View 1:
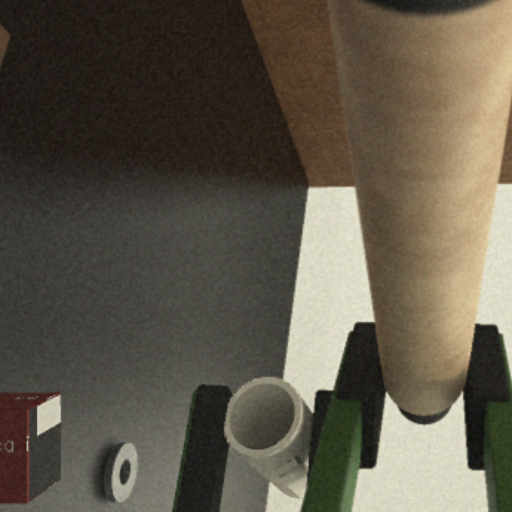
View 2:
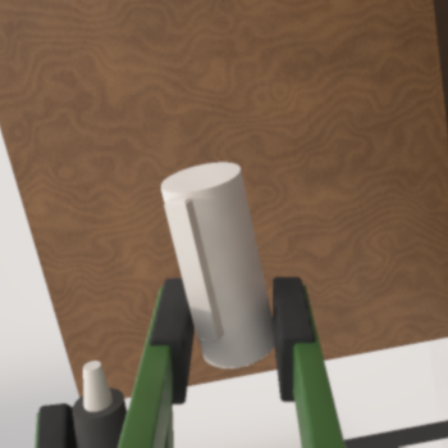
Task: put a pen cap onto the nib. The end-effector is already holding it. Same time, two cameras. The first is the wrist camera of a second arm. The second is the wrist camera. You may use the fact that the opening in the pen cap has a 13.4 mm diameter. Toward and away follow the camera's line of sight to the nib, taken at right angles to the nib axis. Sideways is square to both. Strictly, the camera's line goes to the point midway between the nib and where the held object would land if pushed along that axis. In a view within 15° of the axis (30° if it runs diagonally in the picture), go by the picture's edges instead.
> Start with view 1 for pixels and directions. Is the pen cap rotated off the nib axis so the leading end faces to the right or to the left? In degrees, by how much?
4 deg left

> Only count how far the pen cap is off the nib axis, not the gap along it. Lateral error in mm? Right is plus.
-31 mm

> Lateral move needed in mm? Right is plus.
31 mm

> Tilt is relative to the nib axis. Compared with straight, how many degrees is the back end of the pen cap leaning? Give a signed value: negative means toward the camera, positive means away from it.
-4°

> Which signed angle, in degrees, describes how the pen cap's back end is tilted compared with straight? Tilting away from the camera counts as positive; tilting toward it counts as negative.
-4°
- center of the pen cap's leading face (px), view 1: (262, 415)
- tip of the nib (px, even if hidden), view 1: (424, 407)
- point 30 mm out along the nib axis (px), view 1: (424, 440)
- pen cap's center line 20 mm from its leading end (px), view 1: (285, 441)
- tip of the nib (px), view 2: (92, 365)
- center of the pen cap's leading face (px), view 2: (240, 346)
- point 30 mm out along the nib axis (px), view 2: (69, 238)
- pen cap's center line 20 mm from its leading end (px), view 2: (220, 263)
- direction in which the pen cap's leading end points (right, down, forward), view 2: [0.19, 0.94, 0.27]
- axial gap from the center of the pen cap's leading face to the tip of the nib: 2 mm
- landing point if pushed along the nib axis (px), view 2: (240, 353)
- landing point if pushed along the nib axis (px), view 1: (260, 413)

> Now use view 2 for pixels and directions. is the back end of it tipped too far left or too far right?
left

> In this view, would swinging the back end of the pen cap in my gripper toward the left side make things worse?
Yes

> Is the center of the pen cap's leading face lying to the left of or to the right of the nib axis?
right

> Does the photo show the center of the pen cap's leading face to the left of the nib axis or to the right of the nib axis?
right
